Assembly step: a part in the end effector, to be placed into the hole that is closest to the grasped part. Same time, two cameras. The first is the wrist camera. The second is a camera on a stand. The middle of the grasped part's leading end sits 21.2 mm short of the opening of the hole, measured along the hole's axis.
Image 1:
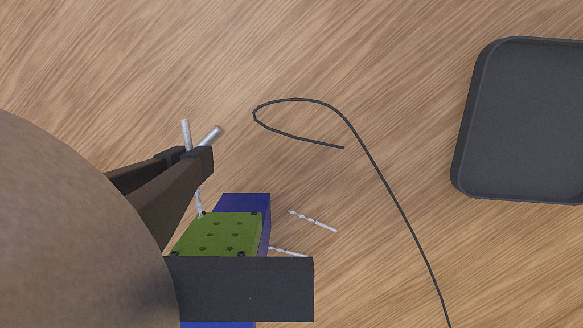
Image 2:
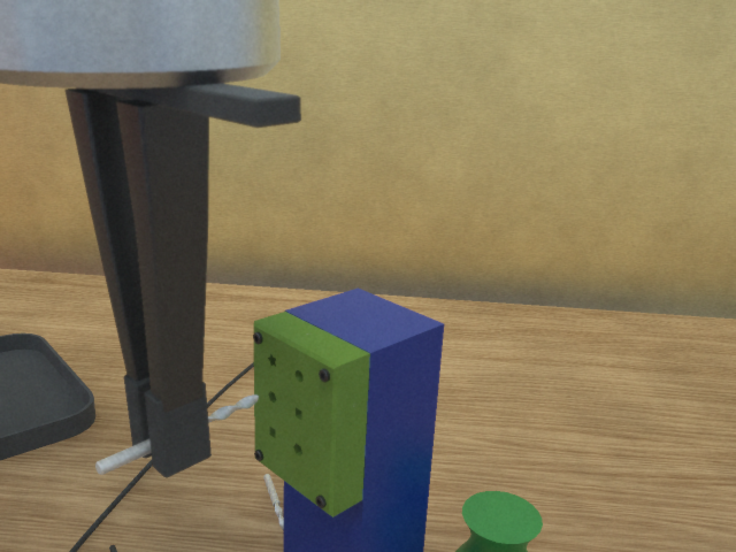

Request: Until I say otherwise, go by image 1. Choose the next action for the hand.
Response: Swing the part's tail end 3 degrees right, pivoting on its leading end. Move the part 0.6 mm left and 2.3 mm towards the camera. Then slide it straight in.

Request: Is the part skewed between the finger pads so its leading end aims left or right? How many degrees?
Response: Right, 3 degrees
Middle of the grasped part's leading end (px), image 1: [200, 217]
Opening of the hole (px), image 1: [203, 248]
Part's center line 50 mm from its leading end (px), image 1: [188, 141]
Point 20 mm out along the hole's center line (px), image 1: [200, 220]
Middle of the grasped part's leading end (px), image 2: [255, 398]
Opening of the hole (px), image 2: [299, 376]
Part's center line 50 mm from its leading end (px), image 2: [137, 451]
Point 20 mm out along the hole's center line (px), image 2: [258, 392]
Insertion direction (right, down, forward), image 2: [0.71, -0.21, 0.67]
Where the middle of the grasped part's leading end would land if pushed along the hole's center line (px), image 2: [299, 381]
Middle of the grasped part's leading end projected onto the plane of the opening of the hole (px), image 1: [203, 246]
